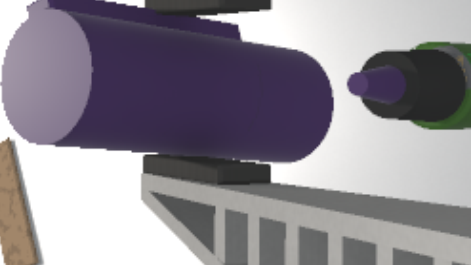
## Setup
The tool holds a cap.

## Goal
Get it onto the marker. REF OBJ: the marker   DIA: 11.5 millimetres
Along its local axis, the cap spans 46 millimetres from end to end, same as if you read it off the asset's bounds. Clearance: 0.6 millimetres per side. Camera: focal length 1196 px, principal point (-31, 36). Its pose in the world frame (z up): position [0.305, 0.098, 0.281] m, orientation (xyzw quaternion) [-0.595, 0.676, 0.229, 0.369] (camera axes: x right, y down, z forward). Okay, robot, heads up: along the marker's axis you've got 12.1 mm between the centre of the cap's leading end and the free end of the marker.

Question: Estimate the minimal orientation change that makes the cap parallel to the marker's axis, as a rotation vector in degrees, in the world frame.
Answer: [1, -5, 0]

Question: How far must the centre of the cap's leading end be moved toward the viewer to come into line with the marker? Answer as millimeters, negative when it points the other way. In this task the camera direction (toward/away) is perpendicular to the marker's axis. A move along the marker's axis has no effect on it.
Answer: 4

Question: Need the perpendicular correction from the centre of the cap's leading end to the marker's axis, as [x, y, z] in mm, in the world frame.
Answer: [2.6, -4.4, 0.3]

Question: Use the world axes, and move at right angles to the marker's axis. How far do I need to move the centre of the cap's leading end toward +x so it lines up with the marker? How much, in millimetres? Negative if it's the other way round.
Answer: 3

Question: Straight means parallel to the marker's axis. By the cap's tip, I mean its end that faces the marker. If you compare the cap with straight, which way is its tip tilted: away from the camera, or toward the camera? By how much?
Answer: Toward the camera, 1.7 degrees

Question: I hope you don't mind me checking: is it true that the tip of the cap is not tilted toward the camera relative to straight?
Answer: No

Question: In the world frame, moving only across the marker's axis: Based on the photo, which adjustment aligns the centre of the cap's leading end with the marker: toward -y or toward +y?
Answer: -y

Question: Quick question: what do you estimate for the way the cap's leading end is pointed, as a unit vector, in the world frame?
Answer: [0.01, -0.02, -1.00]

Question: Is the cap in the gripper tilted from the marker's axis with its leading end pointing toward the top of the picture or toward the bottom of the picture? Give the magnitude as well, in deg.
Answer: down, 4.4 degrees

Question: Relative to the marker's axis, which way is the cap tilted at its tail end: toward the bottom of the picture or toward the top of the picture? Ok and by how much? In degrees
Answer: up, 4.4 degrees
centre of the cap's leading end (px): (285, 105)
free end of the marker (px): (357, 84)
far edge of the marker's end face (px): (347, 84)
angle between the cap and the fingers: 71.6 degrees
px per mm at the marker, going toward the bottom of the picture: 6.8
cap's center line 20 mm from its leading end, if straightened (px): (195, 106)
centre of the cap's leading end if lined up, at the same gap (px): (309, 83)
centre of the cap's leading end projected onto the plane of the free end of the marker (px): (334, 105)
